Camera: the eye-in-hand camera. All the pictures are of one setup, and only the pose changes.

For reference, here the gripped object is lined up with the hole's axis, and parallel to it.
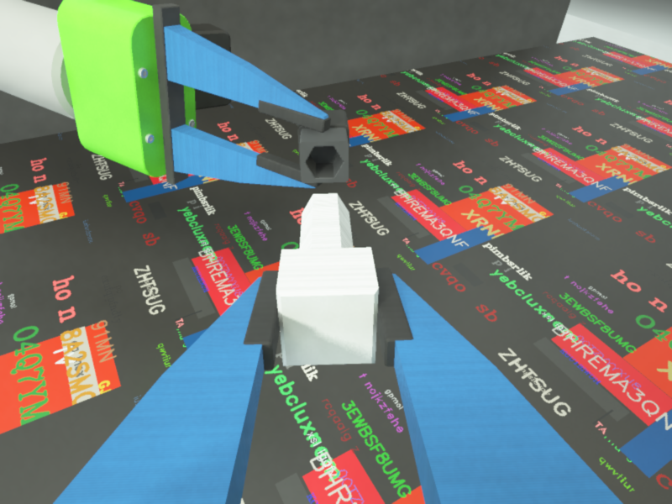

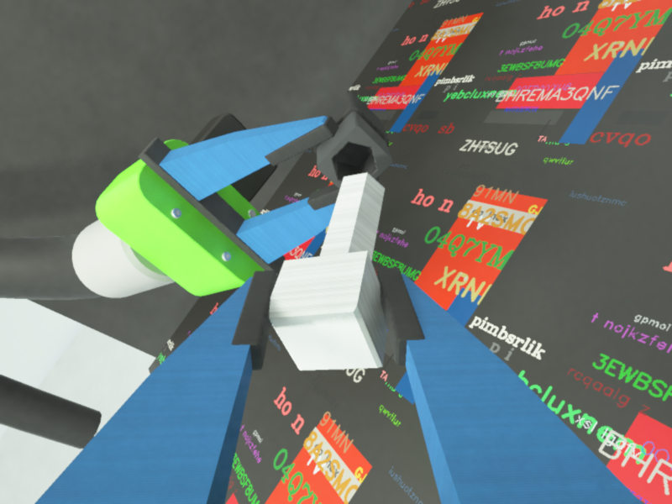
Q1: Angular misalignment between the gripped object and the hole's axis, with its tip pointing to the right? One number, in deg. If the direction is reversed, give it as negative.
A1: 14
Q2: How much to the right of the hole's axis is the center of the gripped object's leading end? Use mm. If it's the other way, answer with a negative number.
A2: 1
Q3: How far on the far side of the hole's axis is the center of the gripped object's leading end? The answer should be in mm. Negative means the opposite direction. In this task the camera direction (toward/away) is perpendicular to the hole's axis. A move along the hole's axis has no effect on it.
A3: 4
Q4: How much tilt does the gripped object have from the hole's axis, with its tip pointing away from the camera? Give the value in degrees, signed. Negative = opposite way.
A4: -9

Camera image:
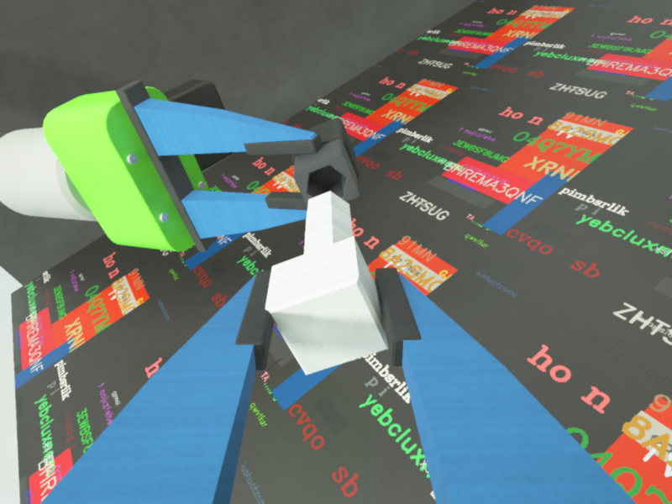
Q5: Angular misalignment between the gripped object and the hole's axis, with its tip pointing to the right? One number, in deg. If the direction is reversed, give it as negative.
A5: 0
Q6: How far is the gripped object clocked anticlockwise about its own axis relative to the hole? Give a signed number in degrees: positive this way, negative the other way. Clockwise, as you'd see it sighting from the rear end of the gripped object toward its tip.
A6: 0
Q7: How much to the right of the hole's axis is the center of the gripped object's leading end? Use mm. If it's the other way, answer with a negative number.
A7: 0
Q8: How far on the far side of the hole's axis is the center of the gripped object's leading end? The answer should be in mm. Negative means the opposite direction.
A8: 0
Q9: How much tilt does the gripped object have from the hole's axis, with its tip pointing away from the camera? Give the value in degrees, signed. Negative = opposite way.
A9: 0

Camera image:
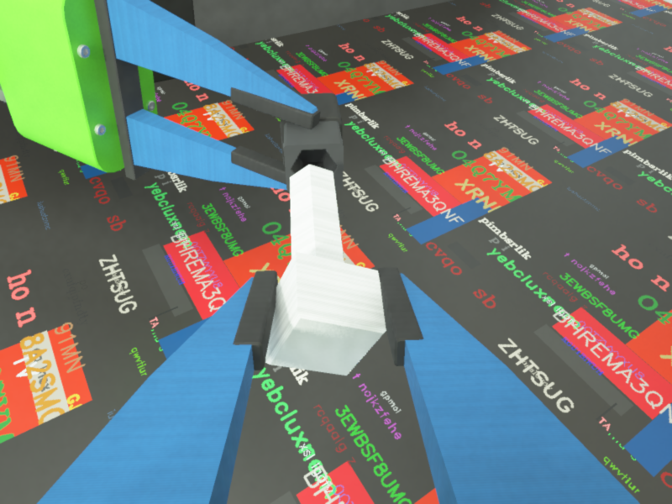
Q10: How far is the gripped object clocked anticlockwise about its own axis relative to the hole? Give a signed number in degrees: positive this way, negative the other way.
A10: -23
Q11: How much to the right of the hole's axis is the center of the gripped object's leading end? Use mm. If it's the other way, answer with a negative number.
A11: -1
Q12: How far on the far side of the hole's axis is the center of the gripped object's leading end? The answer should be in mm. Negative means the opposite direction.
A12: -3
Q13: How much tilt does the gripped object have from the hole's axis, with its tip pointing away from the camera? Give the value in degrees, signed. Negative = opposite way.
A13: -9

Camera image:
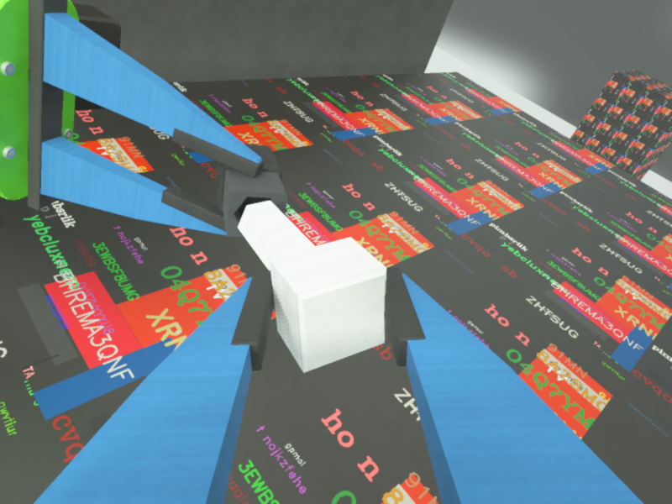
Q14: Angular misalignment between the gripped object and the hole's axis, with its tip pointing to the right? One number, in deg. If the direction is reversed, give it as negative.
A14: -12
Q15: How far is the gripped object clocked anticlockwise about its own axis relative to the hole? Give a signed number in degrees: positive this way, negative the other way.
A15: 12
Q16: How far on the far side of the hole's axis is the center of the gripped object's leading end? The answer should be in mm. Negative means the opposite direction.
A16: -5
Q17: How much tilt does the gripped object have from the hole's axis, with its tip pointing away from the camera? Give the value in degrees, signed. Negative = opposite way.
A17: 3

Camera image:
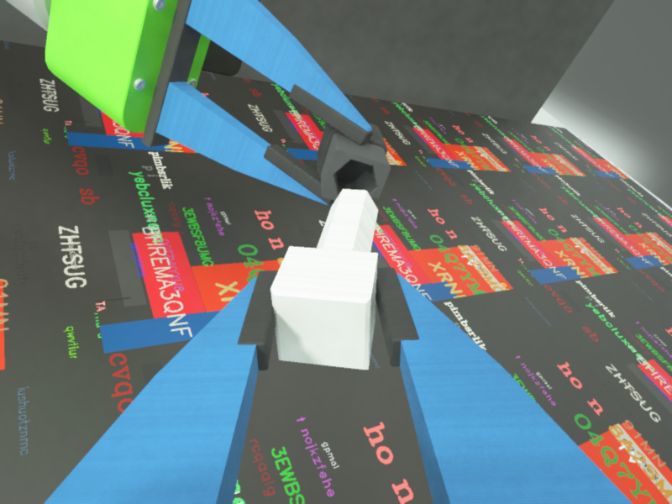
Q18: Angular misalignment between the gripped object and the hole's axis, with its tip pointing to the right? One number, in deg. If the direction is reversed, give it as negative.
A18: 11
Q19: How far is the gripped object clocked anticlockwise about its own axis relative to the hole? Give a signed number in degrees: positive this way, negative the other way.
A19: 18
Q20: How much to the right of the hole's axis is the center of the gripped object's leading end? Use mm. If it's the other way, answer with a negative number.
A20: -2
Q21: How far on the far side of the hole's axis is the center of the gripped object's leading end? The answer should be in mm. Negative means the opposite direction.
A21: 4
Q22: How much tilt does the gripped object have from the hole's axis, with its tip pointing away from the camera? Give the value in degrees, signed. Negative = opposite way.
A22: -1

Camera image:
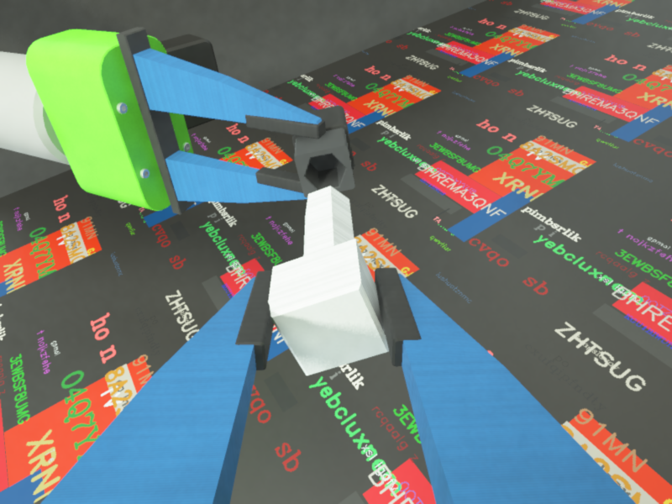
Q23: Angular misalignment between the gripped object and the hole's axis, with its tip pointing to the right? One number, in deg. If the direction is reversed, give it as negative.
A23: 1
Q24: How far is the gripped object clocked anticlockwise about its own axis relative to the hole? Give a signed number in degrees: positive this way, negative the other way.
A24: 10
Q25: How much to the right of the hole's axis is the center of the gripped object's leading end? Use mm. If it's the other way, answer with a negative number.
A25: 0
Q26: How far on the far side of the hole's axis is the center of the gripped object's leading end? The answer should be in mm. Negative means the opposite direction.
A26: 0
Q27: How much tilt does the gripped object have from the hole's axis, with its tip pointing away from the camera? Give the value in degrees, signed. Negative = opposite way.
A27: 0

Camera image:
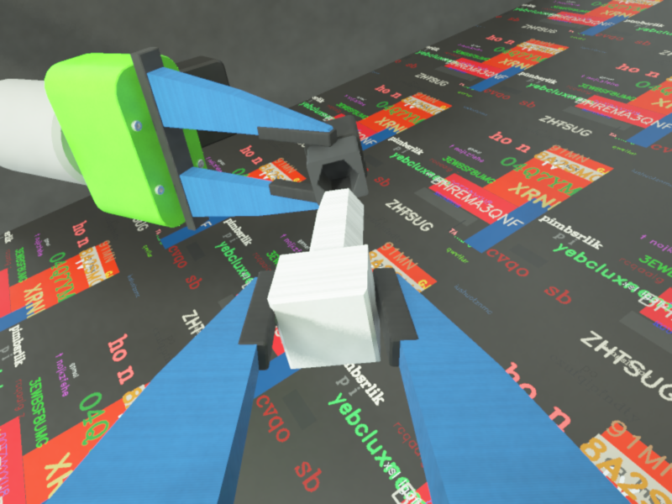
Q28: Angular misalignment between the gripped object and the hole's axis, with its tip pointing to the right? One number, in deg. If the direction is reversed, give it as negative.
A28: 5
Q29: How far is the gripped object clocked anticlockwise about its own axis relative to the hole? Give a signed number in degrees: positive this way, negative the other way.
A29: -3
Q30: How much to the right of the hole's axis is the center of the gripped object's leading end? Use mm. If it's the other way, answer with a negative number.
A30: 0
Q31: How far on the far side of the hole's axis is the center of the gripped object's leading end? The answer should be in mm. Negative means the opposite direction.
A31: 0
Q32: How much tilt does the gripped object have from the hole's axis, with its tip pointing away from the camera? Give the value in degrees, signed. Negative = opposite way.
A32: -2
